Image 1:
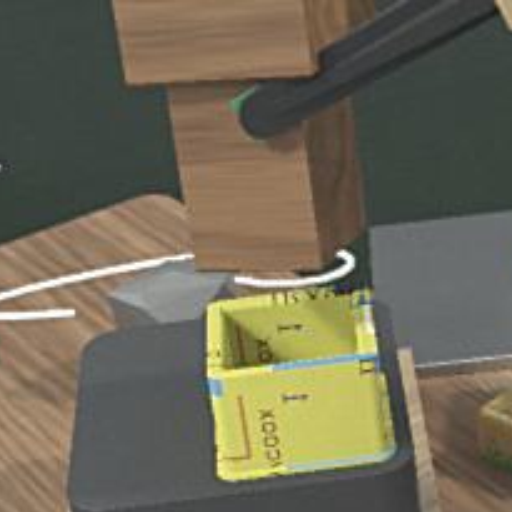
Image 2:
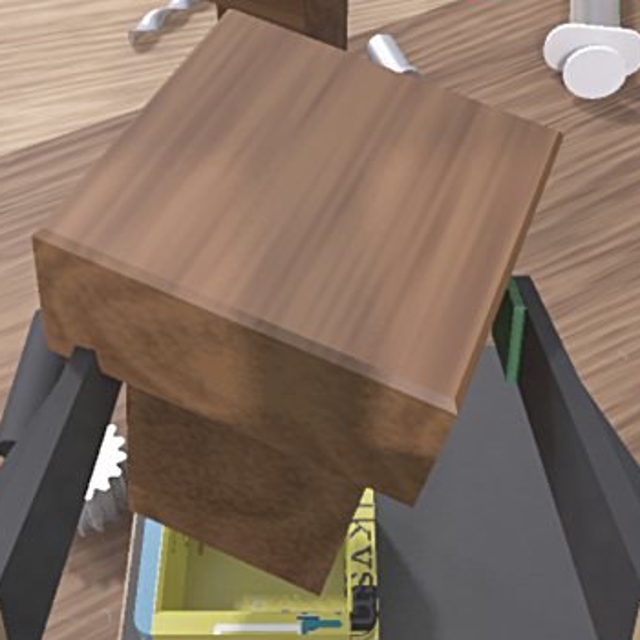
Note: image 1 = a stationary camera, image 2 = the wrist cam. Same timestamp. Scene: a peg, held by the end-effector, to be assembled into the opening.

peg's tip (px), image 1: (282, 250)
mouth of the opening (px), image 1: (289, 329)
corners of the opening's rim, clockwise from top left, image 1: (223, 308), (351, 291), (359, 351), (224, 369)
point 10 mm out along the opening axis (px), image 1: (285, 298)
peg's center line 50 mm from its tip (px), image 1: (257, 71)
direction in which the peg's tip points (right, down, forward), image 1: [0.13, 0.88, 0.45]
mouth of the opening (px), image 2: (259, 522)
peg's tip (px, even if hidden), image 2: (265, 471)
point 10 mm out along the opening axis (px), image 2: (257, 499)
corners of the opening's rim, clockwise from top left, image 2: (177, 443), (348, 443), (352, 609), (160, 609)
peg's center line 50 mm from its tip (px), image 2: (299, 307)
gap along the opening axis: 23.5 mm
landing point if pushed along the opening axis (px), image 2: (270, 527)
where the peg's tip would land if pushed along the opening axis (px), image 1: (293, 325)
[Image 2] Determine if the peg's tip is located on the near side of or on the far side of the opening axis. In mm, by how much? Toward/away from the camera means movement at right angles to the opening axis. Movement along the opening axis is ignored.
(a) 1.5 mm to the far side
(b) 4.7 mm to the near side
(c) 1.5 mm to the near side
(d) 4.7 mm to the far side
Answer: c
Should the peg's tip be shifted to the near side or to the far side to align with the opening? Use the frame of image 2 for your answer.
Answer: far side
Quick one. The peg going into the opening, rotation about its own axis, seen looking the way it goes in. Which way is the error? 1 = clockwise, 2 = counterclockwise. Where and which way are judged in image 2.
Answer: 1
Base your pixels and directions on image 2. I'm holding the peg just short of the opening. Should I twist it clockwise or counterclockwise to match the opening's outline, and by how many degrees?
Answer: Counterclockwise, 22 degrees.
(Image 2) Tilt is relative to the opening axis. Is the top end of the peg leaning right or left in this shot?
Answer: Right.
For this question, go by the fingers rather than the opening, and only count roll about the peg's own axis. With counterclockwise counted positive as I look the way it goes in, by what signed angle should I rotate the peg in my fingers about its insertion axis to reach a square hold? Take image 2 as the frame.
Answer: 22°
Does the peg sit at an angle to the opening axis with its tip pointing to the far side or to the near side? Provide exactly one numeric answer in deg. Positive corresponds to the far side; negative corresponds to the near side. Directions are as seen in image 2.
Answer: +1
